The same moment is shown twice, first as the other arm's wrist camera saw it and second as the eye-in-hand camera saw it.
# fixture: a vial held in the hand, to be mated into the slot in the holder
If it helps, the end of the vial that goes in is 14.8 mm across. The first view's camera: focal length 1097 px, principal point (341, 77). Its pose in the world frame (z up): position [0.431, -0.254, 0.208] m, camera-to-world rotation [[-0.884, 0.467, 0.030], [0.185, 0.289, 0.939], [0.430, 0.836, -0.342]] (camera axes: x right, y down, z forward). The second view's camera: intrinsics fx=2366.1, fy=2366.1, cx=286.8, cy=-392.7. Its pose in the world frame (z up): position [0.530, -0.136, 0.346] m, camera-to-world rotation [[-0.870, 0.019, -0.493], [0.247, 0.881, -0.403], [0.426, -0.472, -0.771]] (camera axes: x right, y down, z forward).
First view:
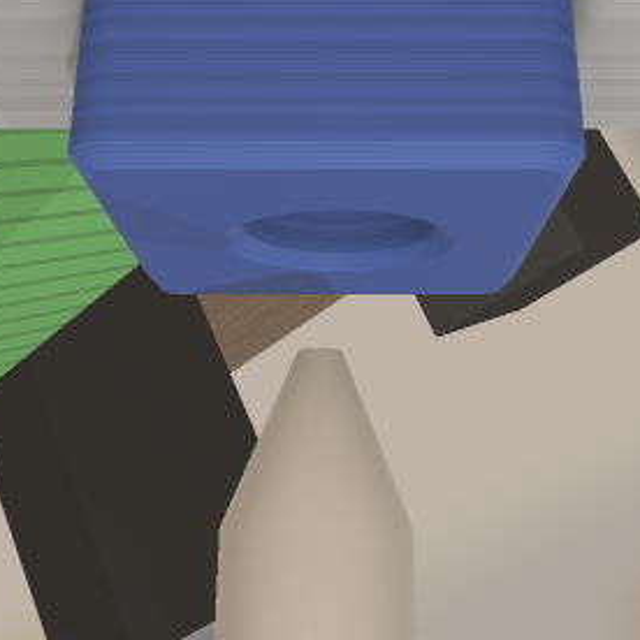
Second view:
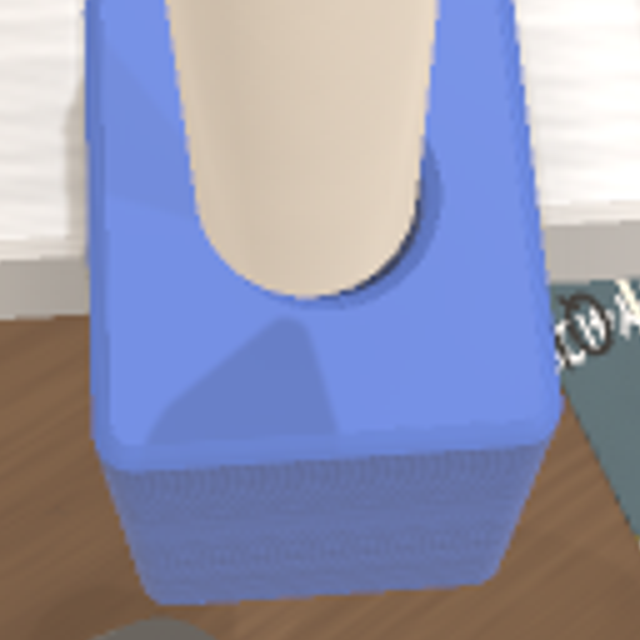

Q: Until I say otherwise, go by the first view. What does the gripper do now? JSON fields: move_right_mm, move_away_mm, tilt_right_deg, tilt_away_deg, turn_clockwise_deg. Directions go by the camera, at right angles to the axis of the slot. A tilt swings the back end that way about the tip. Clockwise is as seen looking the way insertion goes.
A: {"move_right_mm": 1.5, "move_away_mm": -6.0, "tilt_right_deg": 1, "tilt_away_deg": 0, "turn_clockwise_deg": 0}
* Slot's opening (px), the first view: (339, 243)
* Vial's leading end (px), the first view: (319, 351)
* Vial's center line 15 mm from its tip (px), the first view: (316, 553)
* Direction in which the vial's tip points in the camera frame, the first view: [0.01, -0.91, 0.40]
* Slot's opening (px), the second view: (322, 191)
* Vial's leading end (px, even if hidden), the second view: (307, 243)
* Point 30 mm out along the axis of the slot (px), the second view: (326, 46)
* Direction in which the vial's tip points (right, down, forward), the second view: [0.01, 0.52, 0.85]
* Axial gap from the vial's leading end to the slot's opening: 7.3 mm
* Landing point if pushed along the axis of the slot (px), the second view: (307, 272)
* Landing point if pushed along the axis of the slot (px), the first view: (320, 262)
